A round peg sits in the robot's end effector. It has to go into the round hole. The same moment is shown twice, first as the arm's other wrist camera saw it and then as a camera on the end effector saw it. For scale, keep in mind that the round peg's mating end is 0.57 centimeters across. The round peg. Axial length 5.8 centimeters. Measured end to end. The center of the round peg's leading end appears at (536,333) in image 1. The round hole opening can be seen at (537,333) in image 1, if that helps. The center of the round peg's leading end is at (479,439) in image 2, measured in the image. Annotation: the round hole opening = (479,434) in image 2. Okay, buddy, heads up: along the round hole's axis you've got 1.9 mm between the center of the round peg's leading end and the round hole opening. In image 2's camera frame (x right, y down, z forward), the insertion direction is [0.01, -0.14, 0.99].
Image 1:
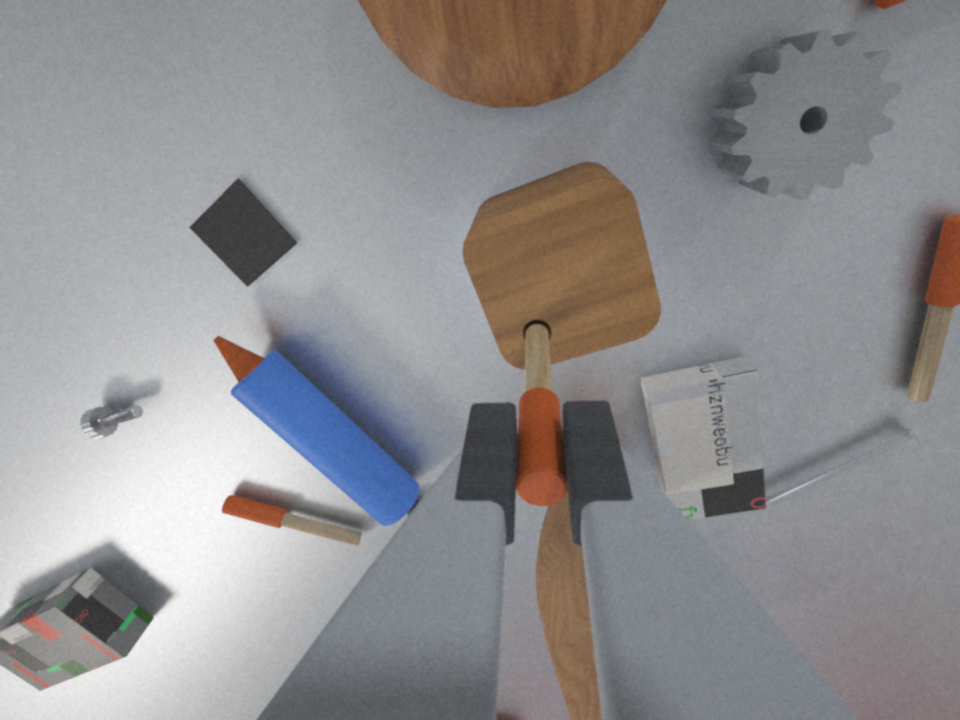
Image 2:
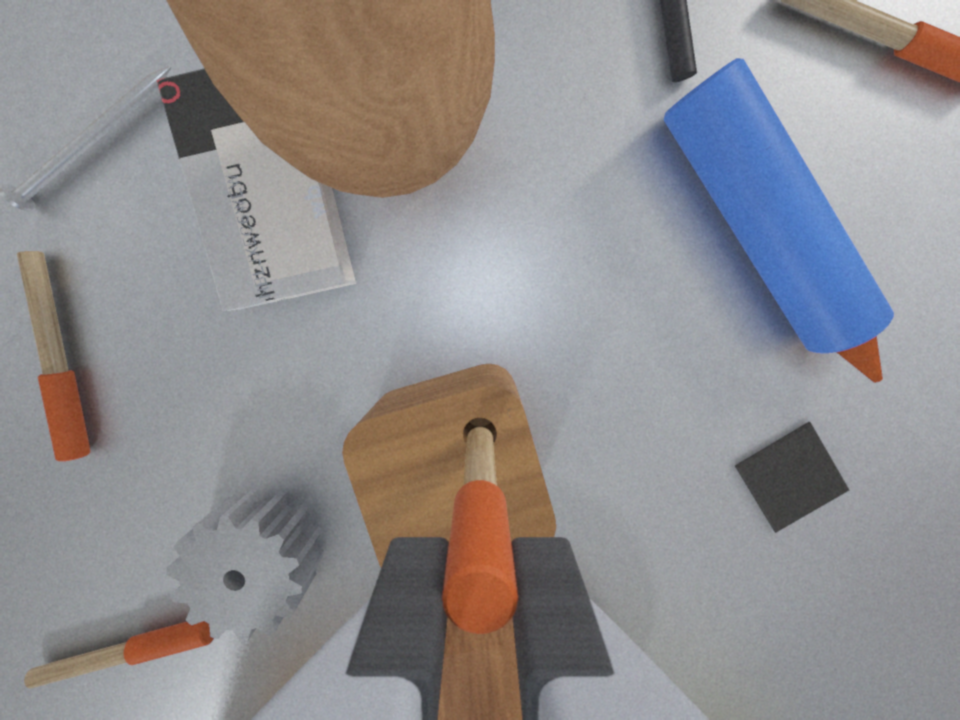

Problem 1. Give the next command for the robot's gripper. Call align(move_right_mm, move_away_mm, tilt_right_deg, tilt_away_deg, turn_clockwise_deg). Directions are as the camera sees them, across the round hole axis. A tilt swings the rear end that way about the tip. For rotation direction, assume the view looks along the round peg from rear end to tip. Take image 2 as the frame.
align(-0.1, -0.6, 0, 0, 0)
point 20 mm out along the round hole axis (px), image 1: (538,369)
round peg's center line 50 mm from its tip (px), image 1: (540,455)
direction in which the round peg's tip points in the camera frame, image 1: [0.09, -0.46, 0.88]
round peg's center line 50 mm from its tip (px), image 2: (479,561)
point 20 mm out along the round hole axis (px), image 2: (479,465)
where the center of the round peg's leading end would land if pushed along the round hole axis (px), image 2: (480,436)
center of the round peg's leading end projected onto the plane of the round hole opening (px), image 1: (536,330)
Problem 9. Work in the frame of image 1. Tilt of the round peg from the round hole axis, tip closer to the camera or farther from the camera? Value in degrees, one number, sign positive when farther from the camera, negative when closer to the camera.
0
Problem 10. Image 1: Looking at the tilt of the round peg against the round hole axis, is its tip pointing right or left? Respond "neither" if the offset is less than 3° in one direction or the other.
neither
